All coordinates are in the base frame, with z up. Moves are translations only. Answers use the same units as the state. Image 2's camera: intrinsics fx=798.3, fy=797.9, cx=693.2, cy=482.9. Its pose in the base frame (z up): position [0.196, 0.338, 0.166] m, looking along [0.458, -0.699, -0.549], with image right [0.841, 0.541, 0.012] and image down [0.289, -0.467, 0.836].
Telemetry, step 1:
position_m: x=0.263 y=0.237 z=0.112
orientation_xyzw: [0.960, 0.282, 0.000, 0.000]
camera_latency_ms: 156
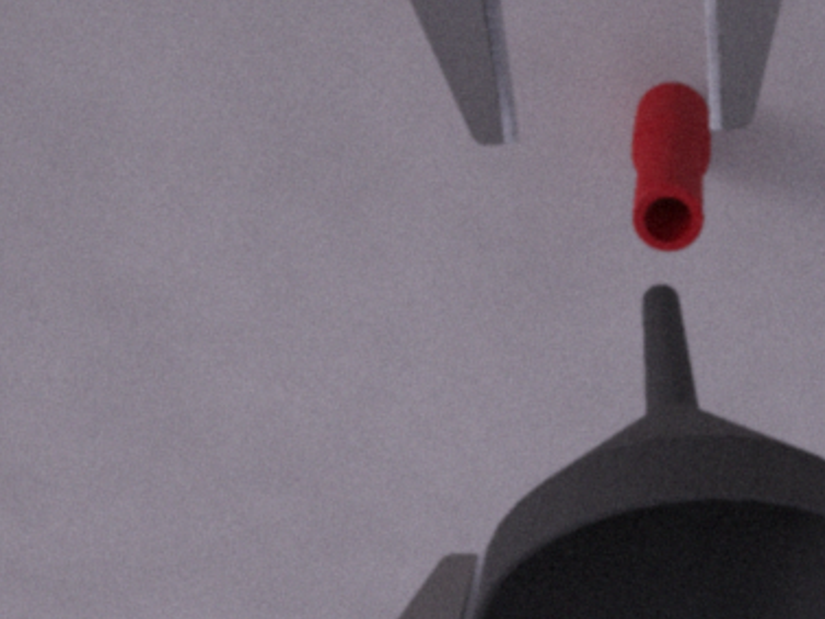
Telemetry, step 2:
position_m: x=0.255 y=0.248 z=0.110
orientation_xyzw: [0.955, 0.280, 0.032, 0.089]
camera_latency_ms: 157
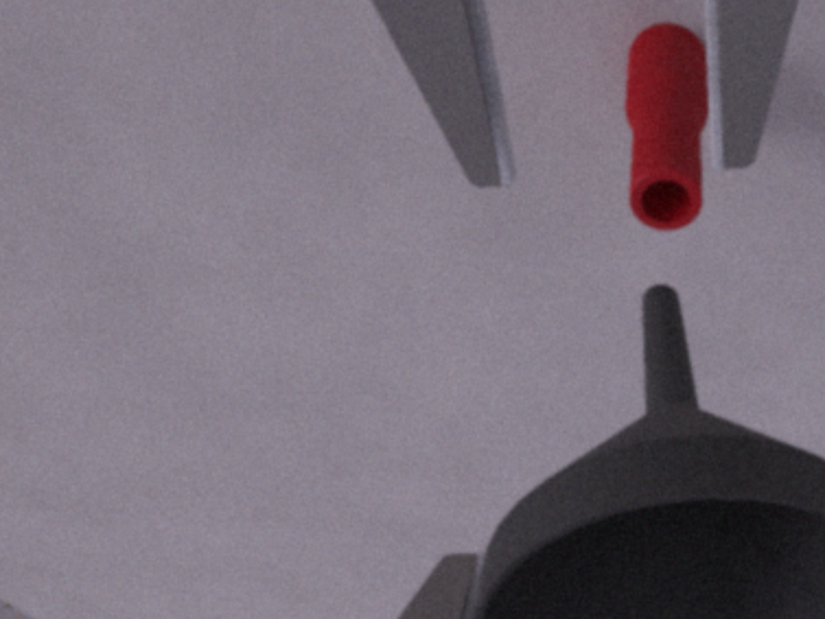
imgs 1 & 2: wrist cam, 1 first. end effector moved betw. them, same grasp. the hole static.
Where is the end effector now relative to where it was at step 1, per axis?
x=-0.008 y=0.011 z=-0.002

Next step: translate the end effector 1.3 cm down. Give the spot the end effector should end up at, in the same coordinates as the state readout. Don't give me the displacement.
x=0.255 y=0.248 z=0.097
